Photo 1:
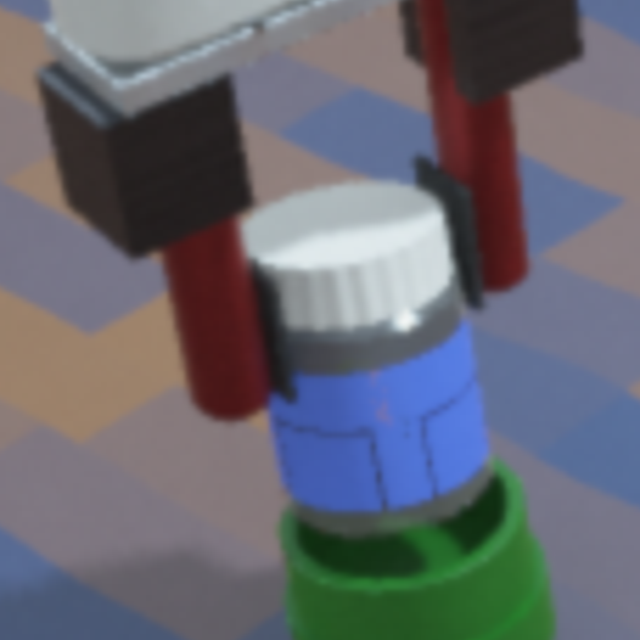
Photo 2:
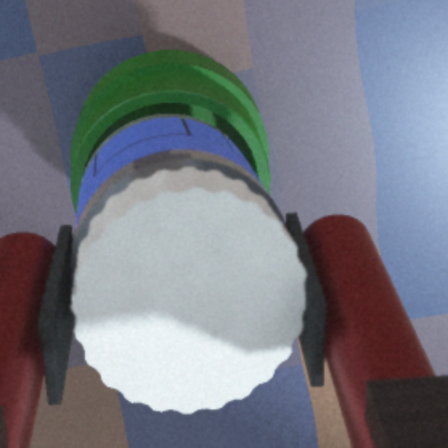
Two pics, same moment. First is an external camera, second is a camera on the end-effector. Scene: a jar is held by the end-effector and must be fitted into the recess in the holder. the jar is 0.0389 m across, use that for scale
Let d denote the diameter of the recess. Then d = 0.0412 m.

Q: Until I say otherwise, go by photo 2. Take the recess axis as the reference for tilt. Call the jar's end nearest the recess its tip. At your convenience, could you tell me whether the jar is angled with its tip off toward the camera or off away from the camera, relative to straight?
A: Away
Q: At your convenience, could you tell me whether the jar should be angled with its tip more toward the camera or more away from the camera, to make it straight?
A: Toward
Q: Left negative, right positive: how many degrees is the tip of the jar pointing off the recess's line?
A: -4°
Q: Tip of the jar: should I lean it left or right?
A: Right.
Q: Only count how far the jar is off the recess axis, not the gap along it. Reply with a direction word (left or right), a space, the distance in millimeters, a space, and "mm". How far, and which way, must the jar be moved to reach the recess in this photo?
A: right 1.1 mm
